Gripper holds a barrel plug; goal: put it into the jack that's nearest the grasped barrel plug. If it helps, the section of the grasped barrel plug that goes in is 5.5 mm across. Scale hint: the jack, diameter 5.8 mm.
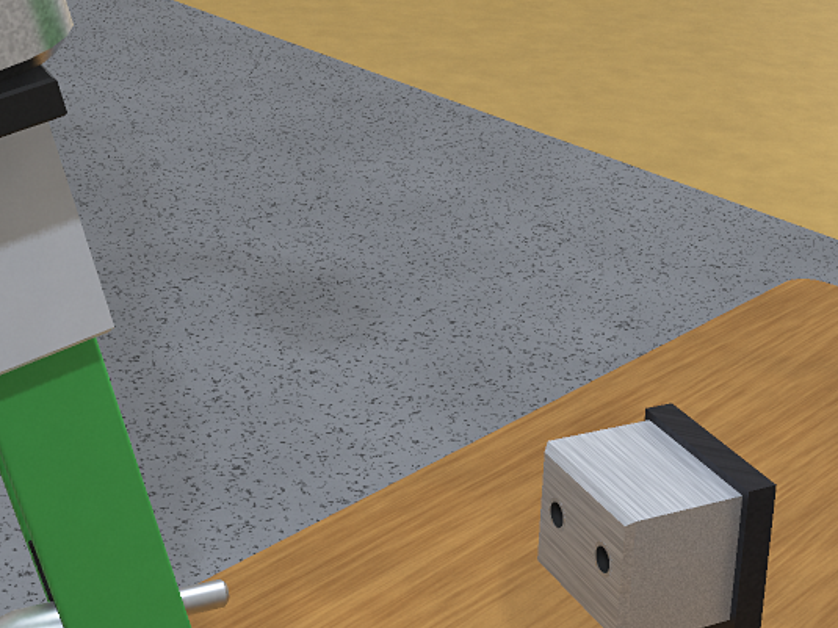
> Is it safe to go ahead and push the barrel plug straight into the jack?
Yes. It's lined up and straight, so push it straight in.
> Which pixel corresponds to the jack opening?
[557, 514]
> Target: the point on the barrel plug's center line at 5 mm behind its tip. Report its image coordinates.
[200, 597]
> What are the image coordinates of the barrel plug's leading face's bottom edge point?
[227, 602]
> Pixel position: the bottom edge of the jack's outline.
[559, 528]
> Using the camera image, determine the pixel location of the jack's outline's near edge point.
[562, 513]
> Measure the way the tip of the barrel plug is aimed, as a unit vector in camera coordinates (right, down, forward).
[0.85, -0.08, 0.52]
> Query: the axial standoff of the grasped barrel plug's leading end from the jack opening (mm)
73.9
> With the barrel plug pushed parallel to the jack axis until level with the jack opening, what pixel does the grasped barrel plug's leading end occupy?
[556, 515]
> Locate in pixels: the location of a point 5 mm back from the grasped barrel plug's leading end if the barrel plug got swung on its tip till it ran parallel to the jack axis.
[200, 598]
